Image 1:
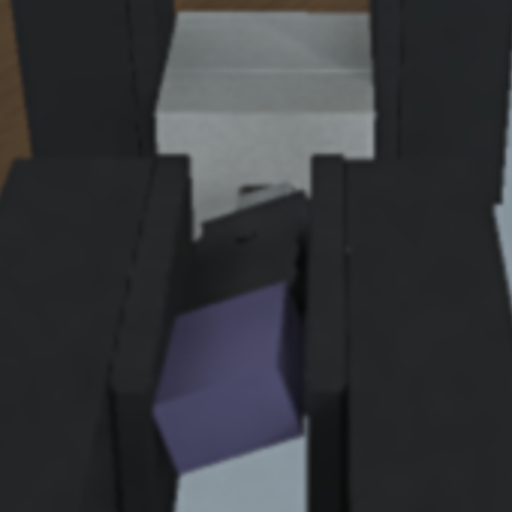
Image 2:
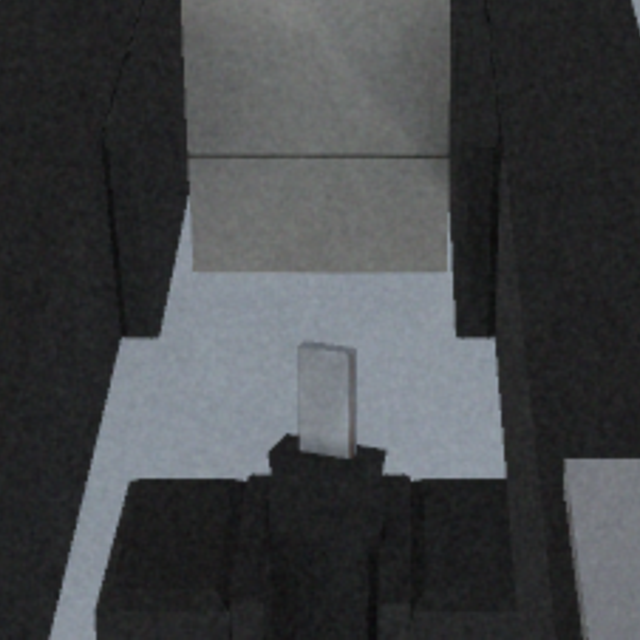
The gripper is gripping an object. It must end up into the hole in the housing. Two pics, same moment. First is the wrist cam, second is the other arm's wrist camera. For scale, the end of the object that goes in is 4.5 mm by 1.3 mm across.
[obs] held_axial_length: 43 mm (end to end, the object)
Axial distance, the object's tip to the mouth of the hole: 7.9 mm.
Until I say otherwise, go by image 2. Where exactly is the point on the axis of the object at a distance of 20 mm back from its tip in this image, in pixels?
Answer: (326, 600)
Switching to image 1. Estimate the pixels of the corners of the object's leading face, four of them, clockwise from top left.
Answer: (235, 197), (289, 179), (295, 195), (241, 212)
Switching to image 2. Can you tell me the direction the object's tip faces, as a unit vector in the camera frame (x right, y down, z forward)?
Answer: [0.01, -0.99, -0.13]
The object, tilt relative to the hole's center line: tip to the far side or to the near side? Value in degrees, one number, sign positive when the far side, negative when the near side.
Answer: 10
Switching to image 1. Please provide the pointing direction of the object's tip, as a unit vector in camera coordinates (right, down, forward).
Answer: [-0.01, -0.31, 0.95]
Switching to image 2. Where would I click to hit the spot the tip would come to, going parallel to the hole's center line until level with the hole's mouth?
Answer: (326, 252)
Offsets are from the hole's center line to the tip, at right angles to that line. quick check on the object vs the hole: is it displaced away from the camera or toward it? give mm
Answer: toward the camera, 4 mm
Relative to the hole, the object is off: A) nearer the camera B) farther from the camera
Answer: A
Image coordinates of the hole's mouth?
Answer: (325, 227)
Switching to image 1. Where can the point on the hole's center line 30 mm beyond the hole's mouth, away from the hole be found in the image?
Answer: (251, 395)
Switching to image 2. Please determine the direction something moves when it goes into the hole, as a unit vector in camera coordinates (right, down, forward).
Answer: [0.00, -0.95, -0.30]
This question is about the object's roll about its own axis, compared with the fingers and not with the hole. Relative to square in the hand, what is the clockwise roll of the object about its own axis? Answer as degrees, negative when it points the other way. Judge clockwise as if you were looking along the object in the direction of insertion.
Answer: -19
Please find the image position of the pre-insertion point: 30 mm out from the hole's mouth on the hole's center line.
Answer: (330, 560)
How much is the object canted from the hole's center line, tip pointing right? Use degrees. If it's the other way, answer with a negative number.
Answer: 1
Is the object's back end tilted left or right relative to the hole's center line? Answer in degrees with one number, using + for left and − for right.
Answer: 1
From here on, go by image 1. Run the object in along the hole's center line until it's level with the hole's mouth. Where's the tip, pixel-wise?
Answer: (268, 153)
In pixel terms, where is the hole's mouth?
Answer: (266, 195)
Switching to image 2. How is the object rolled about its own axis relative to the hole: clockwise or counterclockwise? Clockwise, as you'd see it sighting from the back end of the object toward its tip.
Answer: Counterclockwise
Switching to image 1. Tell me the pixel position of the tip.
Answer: (265, 196)
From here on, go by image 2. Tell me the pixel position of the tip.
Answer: (327, 347)
